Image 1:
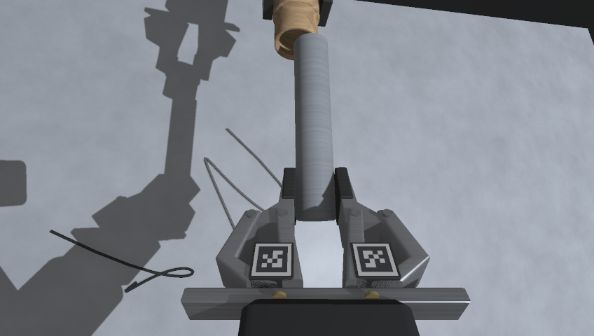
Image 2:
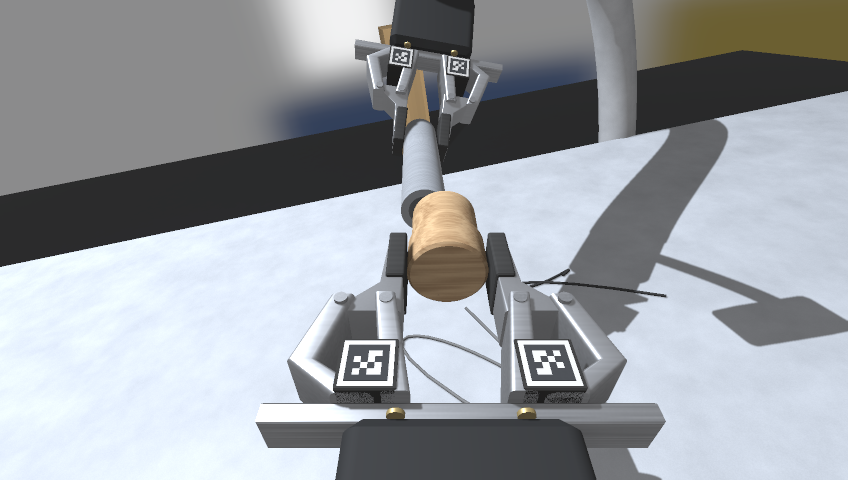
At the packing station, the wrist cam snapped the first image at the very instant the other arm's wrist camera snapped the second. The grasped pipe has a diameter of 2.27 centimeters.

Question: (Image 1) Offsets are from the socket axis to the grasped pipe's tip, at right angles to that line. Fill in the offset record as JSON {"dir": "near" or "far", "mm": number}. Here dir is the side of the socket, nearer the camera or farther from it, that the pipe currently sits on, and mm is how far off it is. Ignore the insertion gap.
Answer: {"dir": "near", "mm": 1}

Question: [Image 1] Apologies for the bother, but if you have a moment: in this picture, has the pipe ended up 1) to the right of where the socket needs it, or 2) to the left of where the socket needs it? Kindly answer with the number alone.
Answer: 1

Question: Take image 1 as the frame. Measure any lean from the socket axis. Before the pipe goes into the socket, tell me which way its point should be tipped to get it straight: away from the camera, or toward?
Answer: Away
